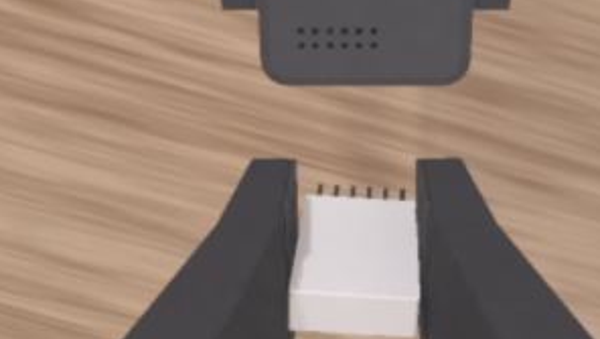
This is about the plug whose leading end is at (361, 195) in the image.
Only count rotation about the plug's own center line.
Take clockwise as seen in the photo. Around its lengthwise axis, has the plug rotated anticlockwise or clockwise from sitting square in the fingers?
clockwise

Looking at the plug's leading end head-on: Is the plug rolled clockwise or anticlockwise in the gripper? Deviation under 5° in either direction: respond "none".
none
